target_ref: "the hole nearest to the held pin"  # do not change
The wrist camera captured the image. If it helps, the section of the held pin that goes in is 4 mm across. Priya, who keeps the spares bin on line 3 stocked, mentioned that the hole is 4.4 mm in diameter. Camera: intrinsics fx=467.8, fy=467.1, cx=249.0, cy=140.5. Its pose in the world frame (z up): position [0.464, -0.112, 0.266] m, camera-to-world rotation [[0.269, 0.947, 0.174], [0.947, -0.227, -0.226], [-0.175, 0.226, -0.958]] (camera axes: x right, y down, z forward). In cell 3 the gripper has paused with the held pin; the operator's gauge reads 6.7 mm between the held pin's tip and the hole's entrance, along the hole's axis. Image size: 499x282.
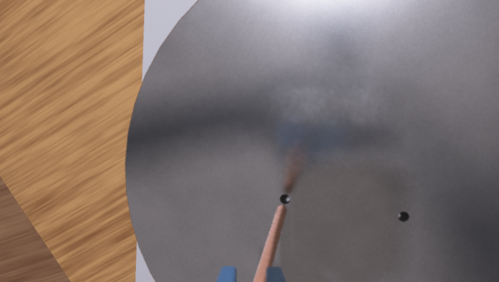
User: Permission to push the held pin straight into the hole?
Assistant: Yes. It's lined up and straight, so guide it straight in.
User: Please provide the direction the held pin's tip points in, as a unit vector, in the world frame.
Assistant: [0.00, 0.00, -1.00]
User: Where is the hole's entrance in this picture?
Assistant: x=284, y=199
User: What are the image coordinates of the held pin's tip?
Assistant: x=283, y=204
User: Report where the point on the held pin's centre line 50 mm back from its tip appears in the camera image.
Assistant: x=266, y=263
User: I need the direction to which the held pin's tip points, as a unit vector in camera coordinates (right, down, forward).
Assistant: [0.17, -0.23, 0.96]
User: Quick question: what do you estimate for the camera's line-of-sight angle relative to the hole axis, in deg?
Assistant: 21°
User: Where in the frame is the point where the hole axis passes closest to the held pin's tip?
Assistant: x=283, y=204
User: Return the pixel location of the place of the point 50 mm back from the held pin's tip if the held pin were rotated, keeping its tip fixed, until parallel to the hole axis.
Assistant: x=266, y=263
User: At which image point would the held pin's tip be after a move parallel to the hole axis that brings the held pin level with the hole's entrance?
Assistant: x=285, y=199
